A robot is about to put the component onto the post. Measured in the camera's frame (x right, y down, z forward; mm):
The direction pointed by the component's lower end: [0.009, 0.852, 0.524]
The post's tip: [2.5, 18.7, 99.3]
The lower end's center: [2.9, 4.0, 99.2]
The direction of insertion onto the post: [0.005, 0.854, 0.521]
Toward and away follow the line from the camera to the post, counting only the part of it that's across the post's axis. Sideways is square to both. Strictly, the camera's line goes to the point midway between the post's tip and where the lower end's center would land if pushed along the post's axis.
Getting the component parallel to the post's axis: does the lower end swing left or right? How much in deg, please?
0°
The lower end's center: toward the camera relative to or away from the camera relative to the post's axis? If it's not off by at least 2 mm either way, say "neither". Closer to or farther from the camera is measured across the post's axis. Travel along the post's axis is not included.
Away
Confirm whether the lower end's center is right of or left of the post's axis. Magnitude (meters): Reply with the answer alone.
Right, 0.0002 m
